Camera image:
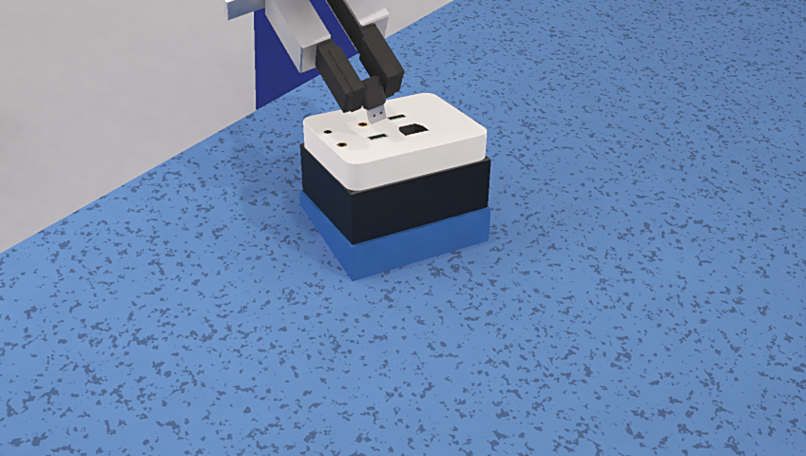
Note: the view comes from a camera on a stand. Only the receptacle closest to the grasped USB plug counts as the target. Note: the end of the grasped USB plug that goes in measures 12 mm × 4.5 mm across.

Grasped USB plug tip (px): (377,120)
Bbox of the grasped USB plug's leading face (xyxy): [368, 116, 386, 124]
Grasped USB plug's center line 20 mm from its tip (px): (372,94)
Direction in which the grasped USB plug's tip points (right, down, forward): [0.16, 0.79, 0.59]
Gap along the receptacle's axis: 1.2 cm
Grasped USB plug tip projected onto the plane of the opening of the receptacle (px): (377,136)
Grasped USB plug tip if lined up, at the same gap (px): (377,120)
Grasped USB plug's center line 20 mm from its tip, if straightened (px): (377,92)
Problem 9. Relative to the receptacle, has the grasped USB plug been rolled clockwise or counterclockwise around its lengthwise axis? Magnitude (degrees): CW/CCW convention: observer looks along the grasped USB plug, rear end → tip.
0°
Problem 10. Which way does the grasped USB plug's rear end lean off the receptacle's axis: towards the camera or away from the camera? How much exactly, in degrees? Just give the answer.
5° towards
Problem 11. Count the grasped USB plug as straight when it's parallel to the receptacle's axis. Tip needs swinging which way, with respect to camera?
Toward the camera.
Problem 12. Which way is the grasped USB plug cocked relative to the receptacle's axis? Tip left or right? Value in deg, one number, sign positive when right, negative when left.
10
